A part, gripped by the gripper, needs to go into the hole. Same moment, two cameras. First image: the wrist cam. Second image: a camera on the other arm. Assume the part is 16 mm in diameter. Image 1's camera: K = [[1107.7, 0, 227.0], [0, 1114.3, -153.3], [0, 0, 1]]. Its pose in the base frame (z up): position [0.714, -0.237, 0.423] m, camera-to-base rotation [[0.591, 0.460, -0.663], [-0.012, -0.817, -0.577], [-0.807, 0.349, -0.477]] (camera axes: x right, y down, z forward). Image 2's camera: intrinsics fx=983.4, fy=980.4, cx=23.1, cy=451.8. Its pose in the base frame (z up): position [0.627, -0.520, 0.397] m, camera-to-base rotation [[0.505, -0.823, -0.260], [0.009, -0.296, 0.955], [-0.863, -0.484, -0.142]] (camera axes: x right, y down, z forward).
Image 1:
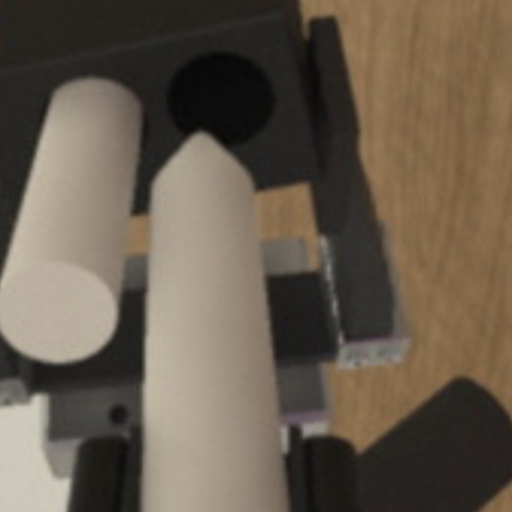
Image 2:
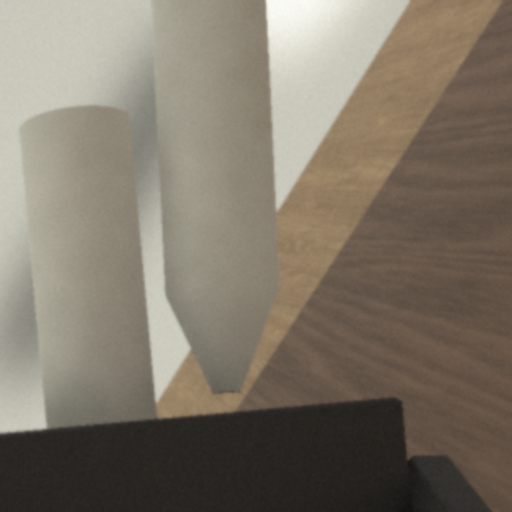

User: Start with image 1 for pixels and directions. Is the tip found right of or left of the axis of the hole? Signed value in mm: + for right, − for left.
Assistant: -3.1

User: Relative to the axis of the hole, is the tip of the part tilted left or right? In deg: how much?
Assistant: 3° left

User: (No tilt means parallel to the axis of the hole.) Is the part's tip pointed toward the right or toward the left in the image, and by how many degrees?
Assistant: Toward the left, 3°

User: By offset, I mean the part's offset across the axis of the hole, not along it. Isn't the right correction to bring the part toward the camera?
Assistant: Yes

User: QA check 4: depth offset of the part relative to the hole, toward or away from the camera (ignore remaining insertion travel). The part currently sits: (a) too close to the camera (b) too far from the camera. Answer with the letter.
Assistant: b
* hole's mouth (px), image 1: [220, 100]
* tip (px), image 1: [200, 143]
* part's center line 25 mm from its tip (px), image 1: [204, 242]
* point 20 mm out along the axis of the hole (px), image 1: [220, 172]
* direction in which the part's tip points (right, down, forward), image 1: [-0.04, -0.32, 0.95]
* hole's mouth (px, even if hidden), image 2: [244, 412]
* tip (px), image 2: [226, 392]
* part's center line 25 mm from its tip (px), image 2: [218, 216]
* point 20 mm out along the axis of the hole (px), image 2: [231, 278]
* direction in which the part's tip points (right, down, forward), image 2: [0.05, 1.00, 0.01]
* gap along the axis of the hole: 3.0 mm
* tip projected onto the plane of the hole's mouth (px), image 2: [228, 413]
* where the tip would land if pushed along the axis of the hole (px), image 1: [201, 133]
